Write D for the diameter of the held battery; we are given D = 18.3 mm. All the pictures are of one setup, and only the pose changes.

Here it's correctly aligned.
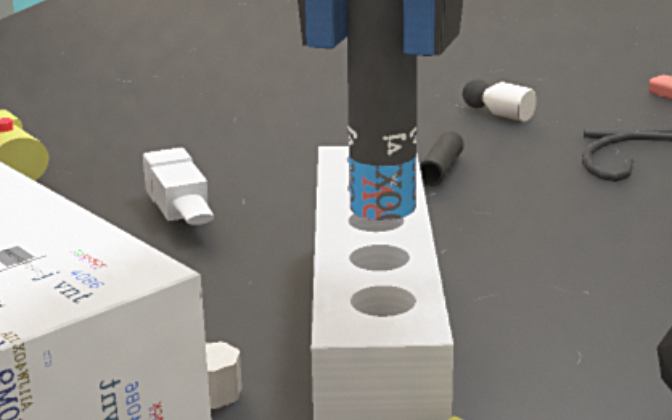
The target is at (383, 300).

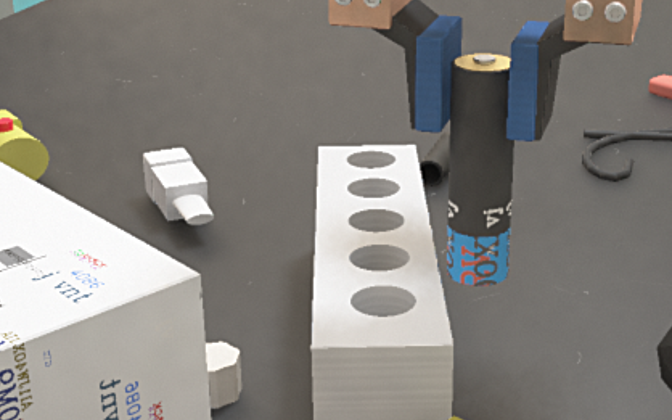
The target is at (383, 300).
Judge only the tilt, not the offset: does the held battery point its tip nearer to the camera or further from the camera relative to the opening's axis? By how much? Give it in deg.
0°

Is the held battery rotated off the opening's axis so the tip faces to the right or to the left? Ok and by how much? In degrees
0°
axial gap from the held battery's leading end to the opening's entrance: 0.1 mm

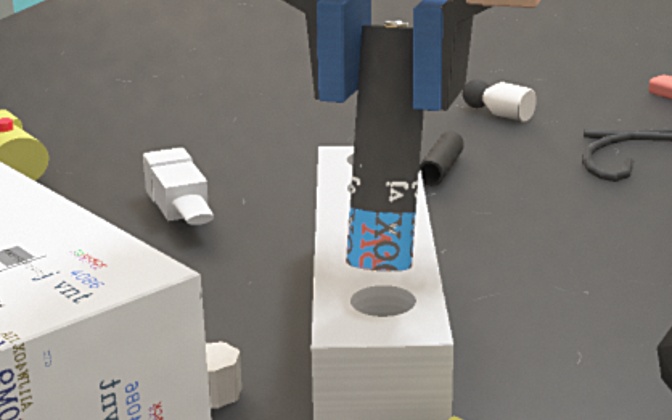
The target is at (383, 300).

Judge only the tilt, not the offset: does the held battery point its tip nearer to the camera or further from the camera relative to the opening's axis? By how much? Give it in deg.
nearer, 16°

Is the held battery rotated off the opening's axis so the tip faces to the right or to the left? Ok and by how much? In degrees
left, 4°
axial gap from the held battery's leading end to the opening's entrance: 14.3 mm

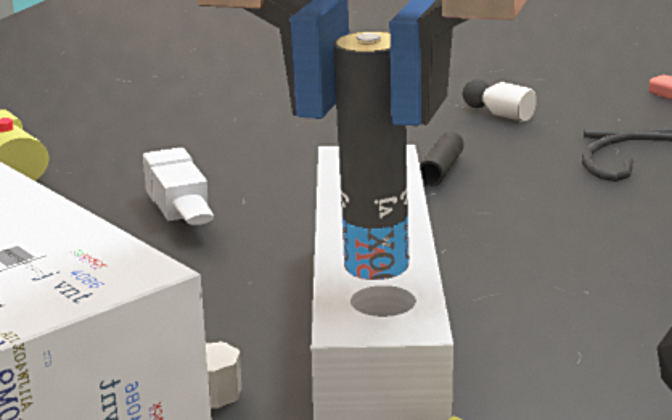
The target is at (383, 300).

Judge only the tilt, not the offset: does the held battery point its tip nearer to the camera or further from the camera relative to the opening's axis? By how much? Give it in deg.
further, 2°

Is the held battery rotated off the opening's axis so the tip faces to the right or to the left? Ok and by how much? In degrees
right, 2°
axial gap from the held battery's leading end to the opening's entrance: 11.6 mm

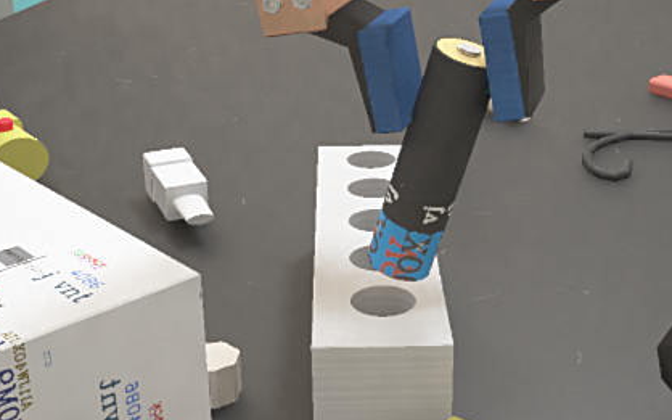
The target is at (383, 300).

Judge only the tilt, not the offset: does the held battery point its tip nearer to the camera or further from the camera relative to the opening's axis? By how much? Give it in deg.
further, 5°

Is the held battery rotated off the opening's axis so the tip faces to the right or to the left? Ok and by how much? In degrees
left, 16°
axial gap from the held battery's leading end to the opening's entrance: 12.4 mm

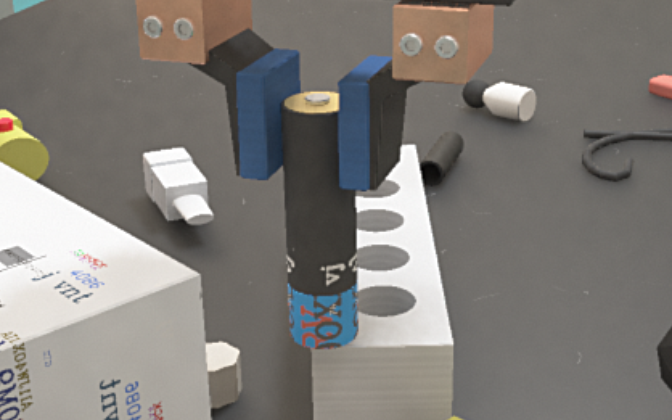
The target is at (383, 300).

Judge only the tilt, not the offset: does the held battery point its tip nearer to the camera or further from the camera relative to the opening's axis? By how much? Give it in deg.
0°

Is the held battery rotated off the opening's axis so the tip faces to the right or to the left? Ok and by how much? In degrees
0°
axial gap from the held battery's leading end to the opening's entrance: 1.1 mm

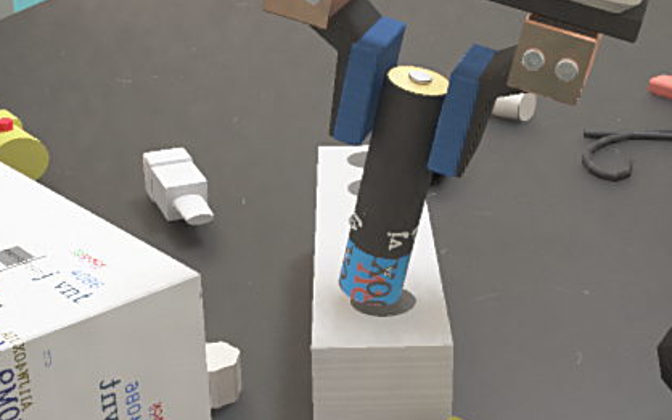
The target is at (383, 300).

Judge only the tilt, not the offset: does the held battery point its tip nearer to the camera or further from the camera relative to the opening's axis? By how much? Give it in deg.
further, 6°

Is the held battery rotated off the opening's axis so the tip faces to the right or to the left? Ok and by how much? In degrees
left, 12°
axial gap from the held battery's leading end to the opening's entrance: 4.0 mm

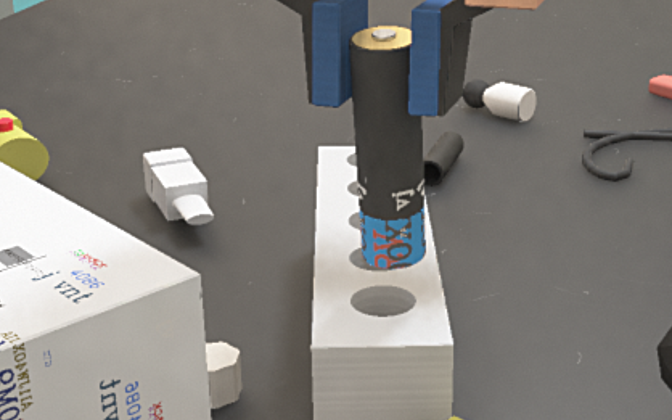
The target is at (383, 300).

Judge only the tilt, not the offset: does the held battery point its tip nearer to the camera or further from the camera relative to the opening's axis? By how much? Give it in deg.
further, 6°

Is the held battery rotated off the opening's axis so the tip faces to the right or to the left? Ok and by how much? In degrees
right, 2°
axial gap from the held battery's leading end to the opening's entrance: 12.5 mm
